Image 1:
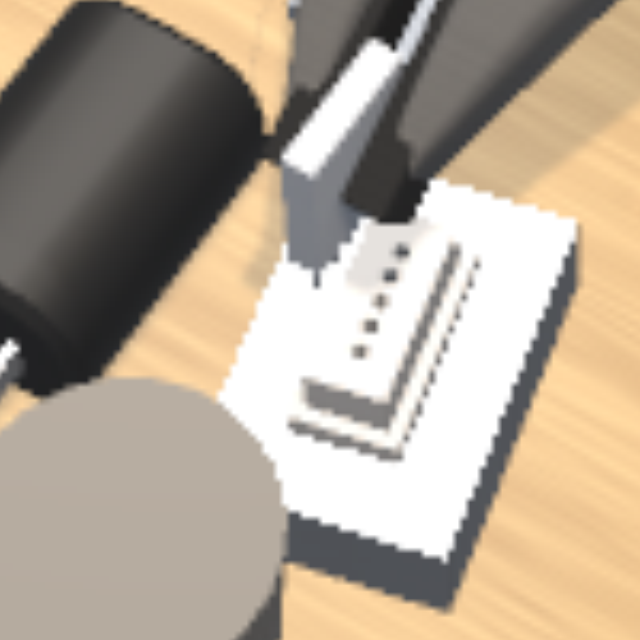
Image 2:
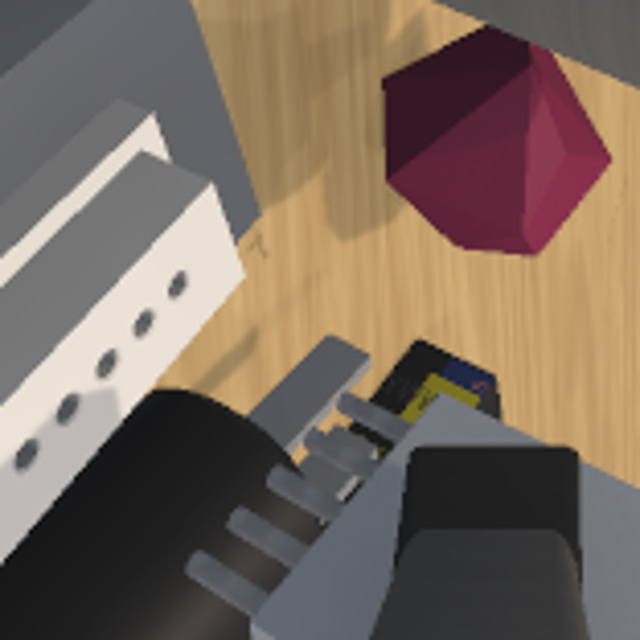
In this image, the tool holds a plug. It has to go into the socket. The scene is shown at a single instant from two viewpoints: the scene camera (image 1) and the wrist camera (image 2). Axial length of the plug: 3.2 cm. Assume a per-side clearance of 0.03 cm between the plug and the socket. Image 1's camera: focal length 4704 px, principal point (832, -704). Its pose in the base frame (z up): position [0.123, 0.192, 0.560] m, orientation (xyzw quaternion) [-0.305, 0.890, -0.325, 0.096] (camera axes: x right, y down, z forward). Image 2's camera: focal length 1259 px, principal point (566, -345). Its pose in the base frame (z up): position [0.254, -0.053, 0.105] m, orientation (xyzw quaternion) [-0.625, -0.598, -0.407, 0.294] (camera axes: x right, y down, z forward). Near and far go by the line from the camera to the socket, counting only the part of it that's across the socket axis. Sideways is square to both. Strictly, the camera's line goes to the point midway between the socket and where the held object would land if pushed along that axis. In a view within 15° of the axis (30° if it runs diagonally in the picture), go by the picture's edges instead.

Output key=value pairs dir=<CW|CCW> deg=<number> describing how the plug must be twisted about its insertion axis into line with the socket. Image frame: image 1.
dir=CCW deg=13
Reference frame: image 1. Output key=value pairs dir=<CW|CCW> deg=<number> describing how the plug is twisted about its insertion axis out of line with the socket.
dir=CW deg=13
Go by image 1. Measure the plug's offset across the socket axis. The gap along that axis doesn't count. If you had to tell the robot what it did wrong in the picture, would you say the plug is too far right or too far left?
I'd say it's too far left.
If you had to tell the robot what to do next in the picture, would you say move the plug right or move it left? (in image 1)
I'd say move it right.
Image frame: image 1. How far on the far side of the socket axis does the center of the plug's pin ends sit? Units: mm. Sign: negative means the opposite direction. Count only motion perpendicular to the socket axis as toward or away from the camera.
1.0
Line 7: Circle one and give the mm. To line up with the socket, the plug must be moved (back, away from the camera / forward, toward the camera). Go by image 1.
Forward, toward the camera, 1.0 mm
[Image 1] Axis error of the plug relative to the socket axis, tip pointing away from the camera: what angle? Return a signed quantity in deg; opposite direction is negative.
1
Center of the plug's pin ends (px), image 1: (350, 238)
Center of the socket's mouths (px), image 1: (380, 301)
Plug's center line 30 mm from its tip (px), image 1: (342, 114)
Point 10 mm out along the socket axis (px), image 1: (376, 261)
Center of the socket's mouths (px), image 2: (108, 364)
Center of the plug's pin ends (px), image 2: (274, 476)
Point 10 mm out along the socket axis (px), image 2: (209, 424)
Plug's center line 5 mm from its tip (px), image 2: (331, 509)
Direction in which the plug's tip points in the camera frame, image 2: [-0.86, -0.10, 0.51]
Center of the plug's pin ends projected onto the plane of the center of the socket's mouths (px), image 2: (124, 387)
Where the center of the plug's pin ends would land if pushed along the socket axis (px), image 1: (356, 296)
